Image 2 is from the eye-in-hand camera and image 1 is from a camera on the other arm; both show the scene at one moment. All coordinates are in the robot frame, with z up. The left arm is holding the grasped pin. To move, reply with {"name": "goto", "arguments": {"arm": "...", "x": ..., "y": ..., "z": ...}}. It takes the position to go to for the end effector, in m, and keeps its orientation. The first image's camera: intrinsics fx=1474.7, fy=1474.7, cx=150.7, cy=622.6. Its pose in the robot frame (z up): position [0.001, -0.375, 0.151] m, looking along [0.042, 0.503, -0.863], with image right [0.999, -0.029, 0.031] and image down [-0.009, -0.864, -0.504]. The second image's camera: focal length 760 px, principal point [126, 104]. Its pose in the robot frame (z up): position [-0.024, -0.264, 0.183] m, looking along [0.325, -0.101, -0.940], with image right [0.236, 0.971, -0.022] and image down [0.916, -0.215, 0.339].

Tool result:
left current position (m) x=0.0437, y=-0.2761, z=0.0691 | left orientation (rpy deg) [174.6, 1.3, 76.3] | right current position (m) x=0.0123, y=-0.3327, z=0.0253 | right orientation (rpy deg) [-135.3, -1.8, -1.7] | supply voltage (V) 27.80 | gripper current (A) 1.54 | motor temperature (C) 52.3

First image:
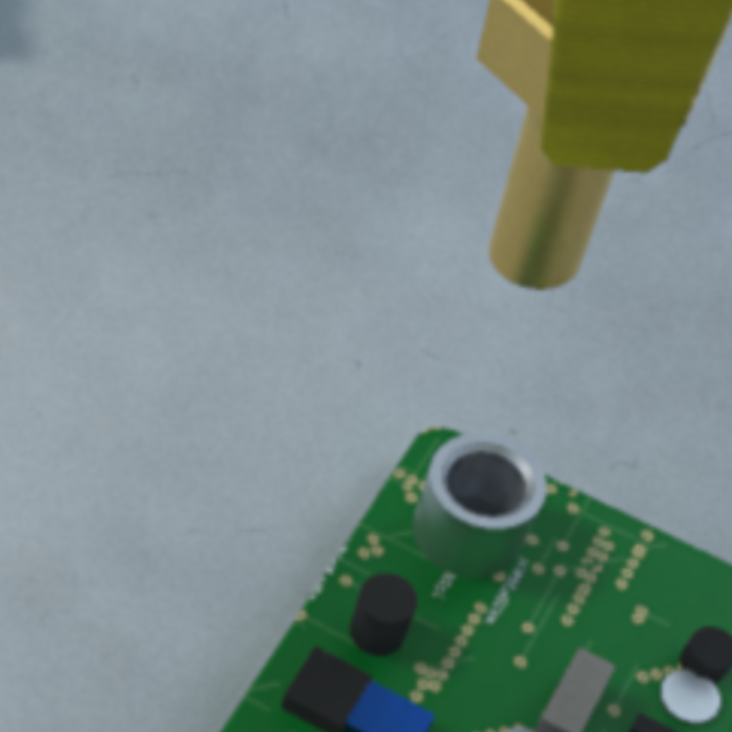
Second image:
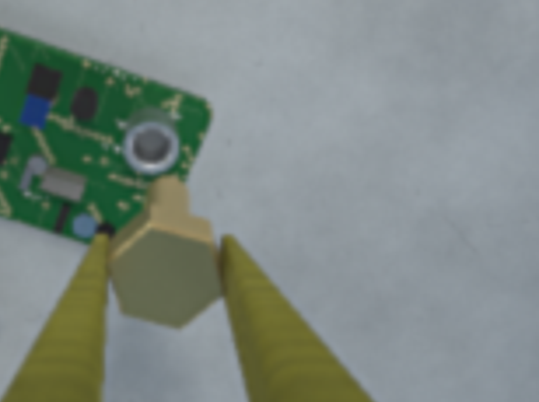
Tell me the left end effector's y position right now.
-0.2761
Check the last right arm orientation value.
[-135.3, -1.8, -1.7]
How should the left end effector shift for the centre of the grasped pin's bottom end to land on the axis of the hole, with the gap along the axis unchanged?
{"name": "goto", "arguments": {"arm": "left", "x": 0.0460, "y": -0.2796, "z": 0.0691}}
